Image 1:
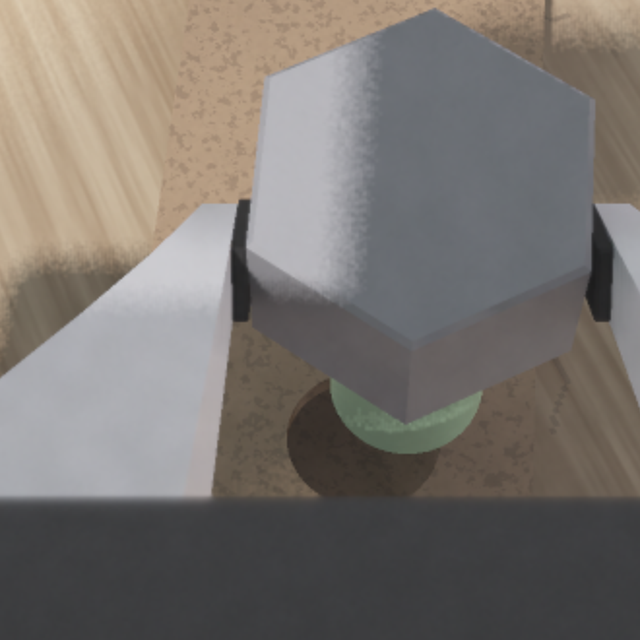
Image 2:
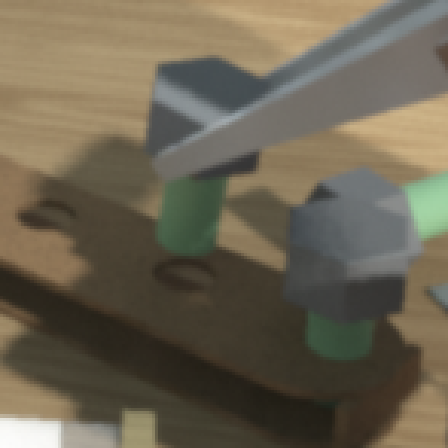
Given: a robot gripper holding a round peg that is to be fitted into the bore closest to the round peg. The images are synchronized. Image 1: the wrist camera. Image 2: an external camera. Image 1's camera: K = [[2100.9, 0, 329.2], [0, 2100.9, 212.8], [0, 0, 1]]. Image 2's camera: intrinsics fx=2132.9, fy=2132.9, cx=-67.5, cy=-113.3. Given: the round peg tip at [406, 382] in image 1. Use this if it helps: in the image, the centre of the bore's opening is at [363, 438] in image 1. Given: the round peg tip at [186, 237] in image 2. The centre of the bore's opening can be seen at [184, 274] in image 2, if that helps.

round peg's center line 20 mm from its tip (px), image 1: [413, 290]
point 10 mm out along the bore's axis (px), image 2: [187, 237]
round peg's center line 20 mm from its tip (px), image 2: [198, 167]
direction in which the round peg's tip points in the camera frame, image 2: [-0.08, 0.88, 0.47]
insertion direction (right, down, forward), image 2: [-0.01, 0.93, 0.37]
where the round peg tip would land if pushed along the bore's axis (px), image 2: [185, 265]
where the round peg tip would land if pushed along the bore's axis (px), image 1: [400, 421]
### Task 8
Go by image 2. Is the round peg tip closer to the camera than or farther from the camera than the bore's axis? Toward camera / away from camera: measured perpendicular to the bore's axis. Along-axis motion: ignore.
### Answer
farther
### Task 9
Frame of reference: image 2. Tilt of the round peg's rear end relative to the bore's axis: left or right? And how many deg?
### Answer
5 degrees right
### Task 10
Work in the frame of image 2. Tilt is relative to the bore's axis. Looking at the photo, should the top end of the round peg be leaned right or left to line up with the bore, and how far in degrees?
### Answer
Left, 5°
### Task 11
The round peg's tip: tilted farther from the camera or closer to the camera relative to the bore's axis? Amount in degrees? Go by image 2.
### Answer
6 degrees farther
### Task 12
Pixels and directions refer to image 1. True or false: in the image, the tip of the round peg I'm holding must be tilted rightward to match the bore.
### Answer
False
